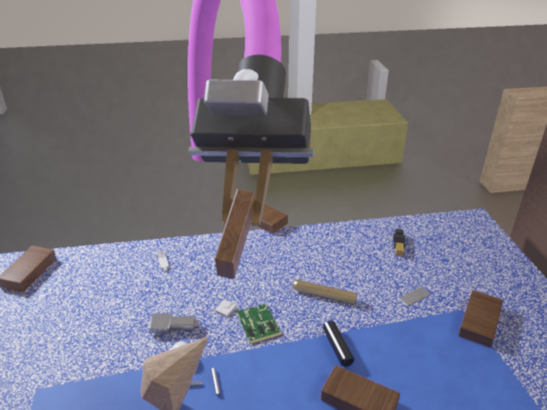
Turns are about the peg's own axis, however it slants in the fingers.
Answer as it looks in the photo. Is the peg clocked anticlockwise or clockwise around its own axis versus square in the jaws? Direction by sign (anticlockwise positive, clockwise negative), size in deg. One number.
-9
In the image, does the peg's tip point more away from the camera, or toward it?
toward
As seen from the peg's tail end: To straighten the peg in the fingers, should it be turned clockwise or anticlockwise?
clockwise
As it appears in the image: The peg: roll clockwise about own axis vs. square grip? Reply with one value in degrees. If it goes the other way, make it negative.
9
